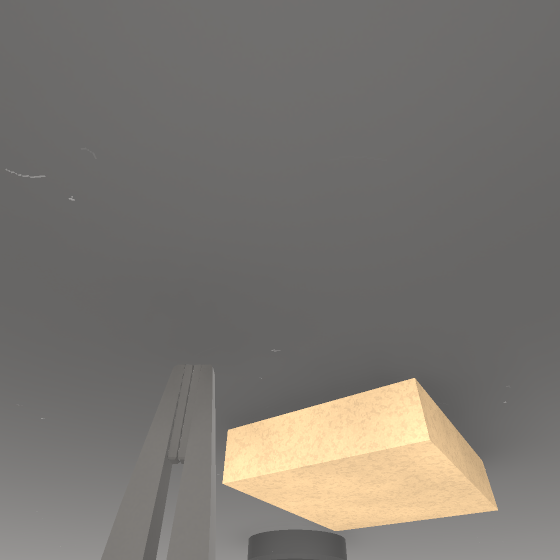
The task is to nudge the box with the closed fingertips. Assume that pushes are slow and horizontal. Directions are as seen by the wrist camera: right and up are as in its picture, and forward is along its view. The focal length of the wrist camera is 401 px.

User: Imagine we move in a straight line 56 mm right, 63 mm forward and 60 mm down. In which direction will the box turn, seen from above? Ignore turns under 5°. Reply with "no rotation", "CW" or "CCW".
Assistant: no rotation

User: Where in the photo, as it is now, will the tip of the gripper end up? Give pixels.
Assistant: (347, 468)

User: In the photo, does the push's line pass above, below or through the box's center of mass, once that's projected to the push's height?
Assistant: Through it

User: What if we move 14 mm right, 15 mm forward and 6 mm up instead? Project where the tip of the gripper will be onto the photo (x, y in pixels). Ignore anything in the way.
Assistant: (246, 339)
